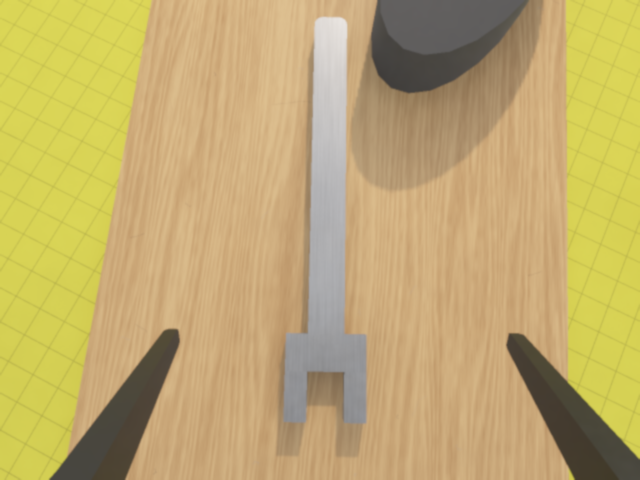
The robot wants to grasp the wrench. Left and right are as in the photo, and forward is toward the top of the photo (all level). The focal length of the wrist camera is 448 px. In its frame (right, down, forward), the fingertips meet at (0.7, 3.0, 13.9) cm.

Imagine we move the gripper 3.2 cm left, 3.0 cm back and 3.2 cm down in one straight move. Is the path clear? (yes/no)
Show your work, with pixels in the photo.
Path of the gripper's tip: (343, 337) to (252, 416)
Height above the table: 8.9 cm to 5.7 cm
Nothing is in the way.
Answer: yes

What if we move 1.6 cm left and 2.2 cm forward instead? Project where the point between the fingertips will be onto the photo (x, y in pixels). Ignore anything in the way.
(294, 268)

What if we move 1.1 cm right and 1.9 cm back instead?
(381, 401)

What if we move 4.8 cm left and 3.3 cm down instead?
(211, 334)

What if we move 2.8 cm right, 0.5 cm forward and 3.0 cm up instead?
(465, 322)
